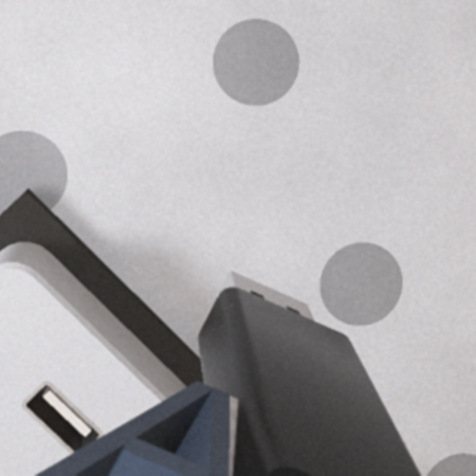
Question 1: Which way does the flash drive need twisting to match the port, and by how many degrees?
Clockwise, 20°
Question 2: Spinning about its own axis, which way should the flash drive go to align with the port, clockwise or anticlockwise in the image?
It should go clockwise.
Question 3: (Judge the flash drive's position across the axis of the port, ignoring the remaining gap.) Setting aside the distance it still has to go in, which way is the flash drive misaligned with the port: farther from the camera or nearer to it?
Nearer
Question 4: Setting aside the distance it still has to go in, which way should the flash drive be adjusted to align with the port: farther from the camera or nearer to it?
Farther
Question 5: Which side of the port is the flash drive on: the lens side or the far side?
the lens side
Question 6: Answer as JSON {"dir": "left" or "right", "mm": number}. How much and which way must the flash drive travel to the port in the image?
{"dir": "left", "mm": 28}
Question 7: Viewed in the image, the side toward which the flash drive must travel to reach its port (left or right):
Left
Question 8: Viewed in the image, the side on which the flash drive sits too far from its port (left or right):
Right
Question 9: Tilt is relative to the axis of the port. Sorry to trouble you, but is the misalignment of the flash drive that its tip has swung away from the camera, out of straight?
No
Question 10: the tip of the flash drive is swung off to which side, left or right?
left
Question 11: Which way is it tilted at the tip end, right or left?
left
